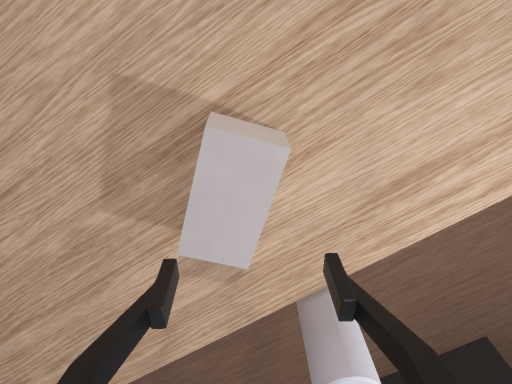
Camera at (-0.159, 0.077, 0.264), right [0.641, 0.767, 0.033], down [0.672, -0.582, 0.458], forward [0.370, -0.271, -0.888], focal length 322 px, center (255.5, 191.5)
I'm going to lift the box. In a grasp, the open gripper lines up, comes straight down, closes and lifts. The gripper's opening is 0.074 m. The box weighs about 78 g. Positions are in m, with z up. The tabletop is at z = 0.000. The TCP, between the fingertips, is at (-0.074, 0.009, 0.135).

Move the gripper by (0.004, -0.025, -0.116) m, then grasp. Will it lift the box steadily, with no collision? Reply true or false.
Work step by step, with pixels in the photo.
Open fingertips: (186, 194) and (272, 192)
Their height above the table: 0.019 m
Way in: clear.
The fingers overlap it by 0.023 m from their tips.
Width at the pads: 0.069 m
Once gripped, the pads press on it about 15° from head-on.
Weight: about 78 g
Center of mass: (230, 193), 0.001 m horizontally from the middle of where it's gripped
The pads can hold that.
Answer: true
